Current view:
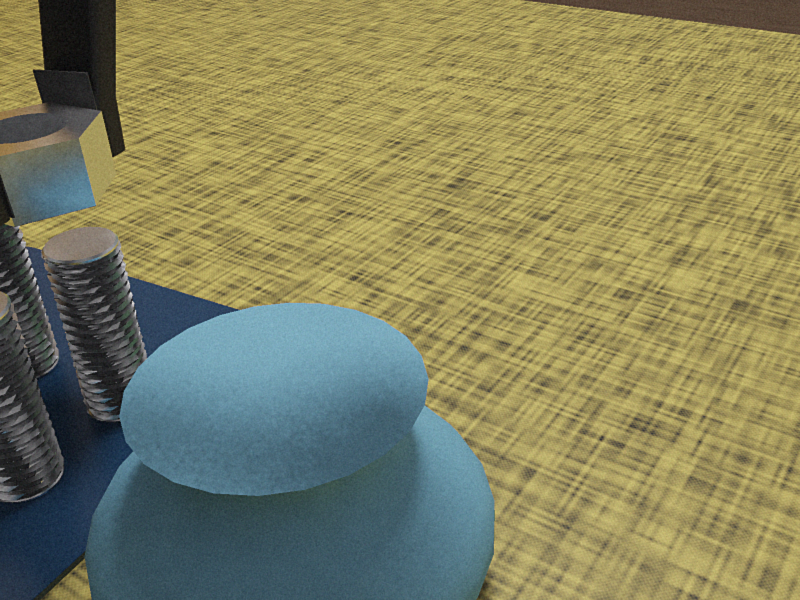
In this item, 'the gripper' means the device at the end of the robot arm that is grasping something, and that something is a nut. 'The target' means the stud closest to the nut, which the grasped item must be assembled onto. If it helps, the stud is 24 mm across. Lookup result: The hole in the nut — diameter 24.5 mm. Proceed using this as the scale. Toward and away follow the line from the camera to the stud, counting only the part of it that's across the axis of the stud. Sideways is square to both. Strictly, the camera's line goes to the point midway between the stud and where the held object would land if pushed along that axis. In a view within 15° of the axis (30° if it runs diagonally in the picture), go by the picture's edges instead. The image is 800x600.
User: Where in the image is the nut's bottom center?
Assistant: (42, 193)
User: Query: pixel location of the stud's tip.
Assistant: (79, 243)
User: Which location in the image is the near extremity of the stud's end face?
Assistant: (84, 258)
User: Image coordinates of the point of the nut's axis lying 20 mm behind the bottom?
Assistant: (23, 129)
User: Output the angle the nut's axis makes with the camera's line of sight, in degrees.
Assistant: 69 degrees
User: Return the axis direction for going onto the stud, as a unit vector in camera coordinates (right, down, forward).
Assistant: [0.03, 0.84, 0.54]
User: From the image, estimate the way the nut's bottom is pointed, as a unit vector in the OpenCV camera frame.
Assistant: [0.05, 0.85, 0.52]
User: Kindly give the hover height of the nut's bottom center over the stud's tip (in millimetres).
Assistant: 19.5 mm
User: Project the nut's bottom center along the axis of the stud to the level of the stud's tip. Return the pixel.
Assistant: (58, 251)
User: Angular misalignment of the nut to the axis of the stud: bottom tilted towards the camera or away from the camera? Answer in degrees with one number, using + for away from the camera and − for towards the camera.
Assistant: -1
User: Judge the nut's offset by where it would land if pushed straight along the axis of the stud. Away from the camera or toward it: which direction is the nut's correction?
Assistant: Away from the camera.
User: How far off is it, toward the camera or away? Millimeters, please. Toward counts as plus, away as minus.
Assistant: +2.4 mm
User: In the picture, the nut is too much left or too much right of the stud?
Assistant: Too much left
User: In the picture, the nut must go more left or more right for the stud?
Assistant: More right
